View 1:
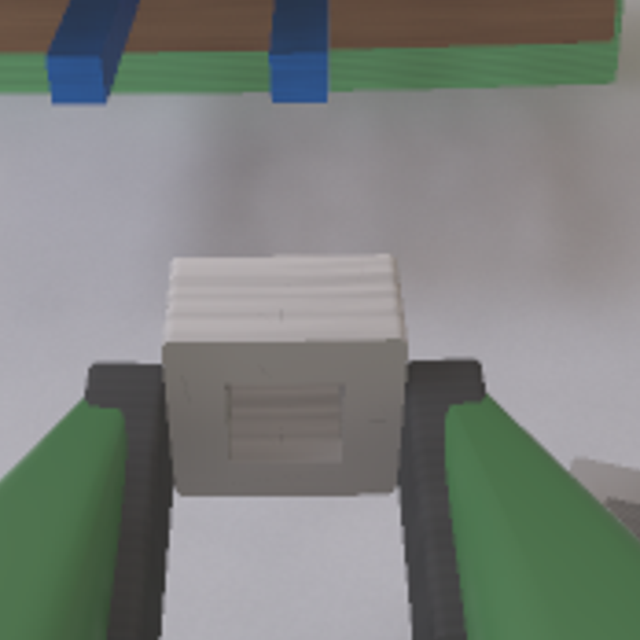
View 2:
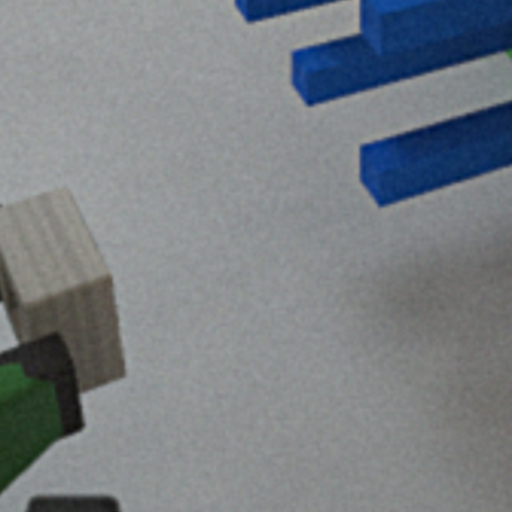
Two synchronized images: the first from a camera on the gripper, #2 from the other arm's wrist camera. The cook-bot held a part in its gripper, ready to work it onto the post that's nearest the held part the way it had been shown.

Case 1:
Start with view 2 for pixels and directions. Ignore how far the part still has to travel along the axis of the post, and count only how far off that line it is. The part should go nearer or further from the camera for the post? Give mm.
Nearer, 2.5 mm.
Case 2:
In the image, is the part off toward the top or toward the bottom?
Bottom
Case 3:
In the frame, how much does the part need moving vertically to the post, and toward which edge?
2.4 mm, toward the top edge
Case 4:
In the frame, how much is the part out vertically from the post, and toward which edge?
2.4 mm, toward the bottom edge
